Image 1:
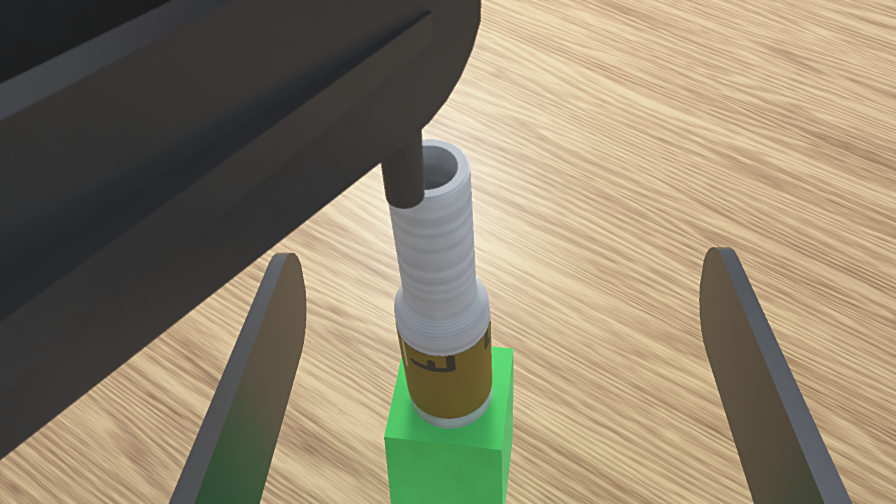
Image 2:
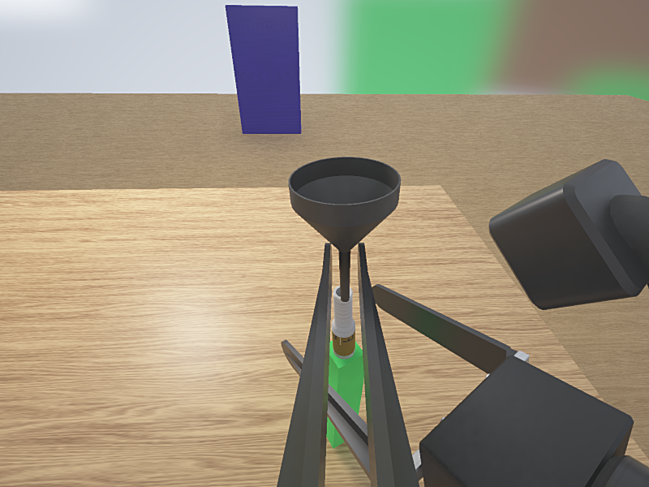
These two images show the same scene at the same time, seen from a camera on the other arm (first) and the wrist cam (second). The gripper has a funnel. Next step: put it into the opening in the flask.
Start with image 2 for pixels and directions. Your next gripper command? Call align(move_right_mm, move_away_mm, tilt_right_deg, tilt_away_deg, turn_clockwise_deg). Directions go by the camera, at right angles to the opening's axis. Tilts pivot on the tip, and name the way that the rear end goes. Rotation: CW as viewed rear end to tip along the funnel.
align(-1.2, 5.7, 0, -3, 0)
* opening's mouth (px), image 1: (426, 167)
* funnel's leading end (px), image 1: (405, 194)
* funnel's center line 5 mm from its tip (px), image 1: (402, 166)
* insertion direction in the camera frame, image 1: [0.06, 0.63, 0.77]
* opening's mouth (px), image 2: (342, 291)
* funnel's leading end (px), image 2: (345, 298)
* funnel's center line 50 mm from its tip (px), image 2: (344, 227)
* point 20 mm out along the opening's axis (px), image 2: (342, 267)
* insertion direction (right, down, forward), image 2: [0.05, 0.78, 0.62]
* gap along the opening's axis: 0.3 mm
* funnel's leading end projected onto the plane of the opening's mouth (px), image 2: (345, 299)
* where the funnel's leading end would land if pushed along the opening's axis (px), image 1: (405, 196)
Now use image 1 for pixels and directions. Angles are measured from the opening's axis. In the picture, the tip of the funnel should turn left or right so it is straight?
right
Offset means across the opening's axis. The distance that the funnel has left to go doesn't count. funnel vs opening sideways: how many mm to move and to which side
3.3 mm, right
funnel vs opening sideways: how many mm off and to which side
3.3 mm, left
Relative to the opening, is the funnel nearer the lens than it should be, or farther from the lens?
Nearer
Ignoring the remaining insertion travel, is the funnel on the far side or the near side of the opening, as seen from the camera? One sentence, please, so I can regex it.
It is on the near side.
